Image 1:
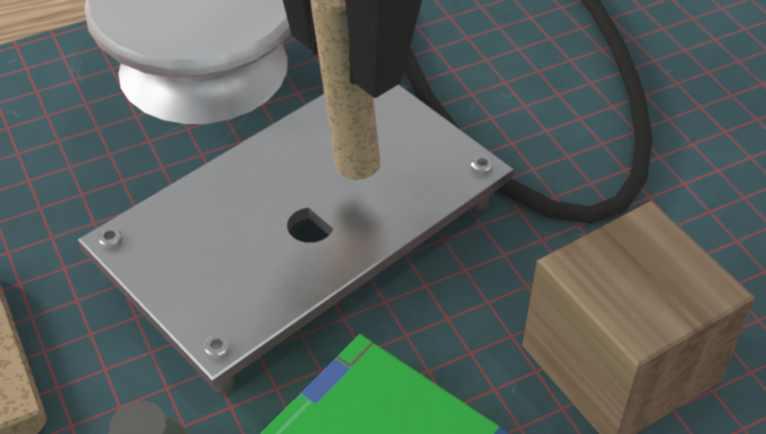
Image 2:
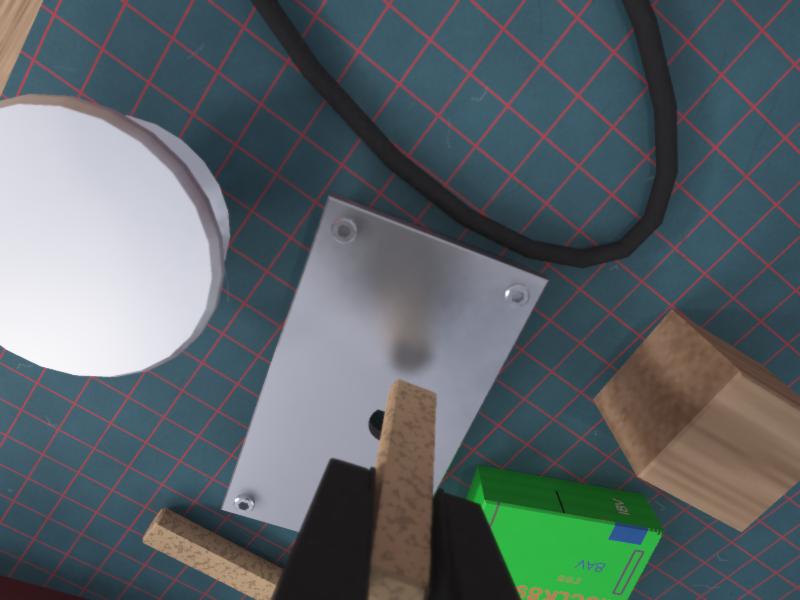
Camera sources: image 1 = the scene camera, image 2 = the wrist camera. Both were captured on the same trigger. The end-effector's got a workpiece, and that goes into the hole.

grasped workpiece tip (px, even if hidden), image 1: [358, 165]
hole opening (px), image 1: [310, 224]
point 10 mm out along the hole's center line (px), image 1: [308, 196]
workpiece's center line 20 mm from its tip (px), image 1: [350, 101]
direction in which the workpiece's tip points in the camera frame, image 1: [0.08, 0.67, 0.74]
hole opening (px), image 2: [390, 424]
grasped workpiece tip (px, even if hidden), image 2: [412, 394]
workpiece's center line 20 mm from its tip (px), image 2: [406, 453]
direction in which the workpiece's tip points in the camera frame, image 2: [0.08, -0.41, 0.91]
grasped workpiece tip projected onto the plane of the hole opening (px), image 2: [411, 374]
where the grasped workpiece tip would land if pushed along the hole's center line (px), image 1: [358, 191]
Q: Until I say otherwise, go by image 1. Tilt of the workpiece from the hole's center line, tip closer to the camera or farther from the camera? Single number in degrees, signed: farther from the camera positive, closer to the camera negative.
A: -1.0
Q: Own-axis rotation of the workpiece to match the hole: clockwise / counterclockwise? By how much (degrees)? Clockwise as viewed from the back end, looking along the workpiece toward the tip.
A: 0.0°
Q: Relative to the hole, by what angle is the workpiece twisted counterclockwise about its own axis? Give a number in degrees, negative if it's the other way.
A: 0.0
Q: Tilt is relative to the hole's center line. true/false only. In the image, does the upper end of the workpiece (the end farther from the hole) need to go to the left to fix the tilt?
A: false
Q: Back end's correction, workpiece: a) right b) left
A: a
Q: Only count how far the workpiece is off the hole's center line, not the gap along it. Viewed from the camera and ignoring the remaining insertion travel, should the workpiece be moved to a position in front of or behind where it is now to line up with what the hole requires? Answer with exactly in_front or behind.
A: in_front
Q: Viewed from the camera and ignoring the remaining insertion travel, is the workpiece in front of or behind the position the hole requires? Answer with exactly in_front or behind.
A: behind
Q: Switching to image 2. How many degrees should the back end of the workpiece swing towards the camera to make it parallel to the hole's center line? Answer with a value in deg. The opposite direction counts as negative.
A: +1.4
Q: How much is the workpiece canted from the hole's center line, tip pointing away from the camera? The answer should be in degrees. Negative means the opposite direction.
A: -1.4
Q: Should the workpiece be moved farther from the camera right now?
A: Yes
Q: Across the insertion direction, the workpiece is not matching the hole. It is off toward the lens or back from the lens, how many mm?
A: Toward the lens, 14.7 mm.
